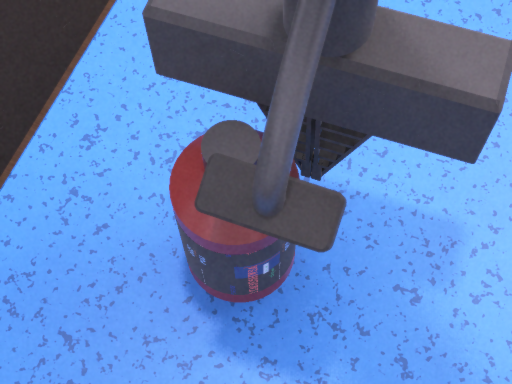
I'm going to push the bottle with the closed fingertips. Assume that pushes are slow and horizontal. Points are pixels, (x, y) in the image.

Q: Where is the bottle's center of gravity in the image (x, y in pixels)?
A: (237, 214)

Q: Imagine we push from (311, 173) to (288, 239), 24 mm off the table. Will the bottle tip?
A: No.
